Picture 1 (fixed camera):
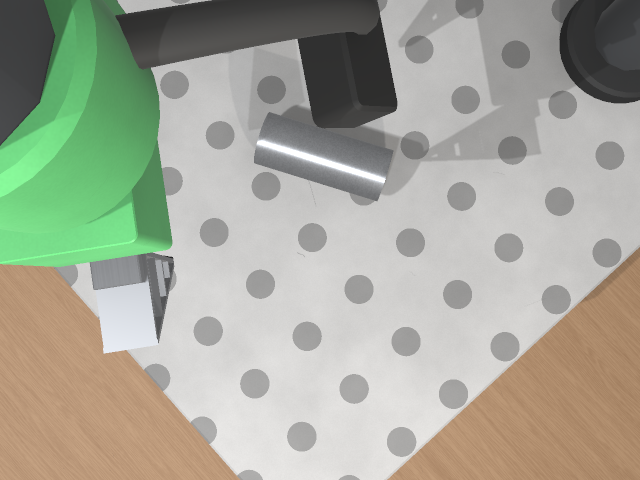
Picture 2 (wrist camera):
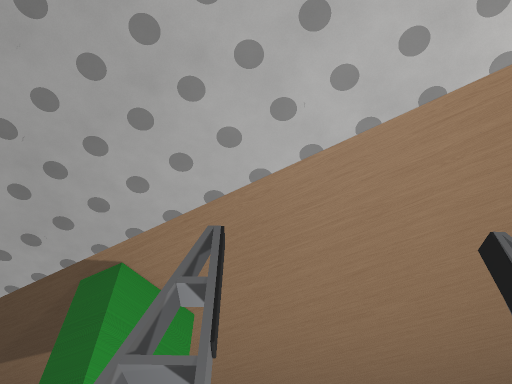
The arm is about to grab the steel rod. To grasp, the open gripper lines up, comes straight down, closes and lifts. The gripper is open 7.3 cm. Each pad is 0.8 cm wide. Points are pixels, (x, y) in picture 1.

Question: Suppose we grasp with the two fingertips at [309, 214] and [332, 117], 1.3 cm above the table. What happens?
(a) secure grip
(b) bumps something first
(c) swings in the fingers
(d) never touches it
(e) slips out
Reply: a
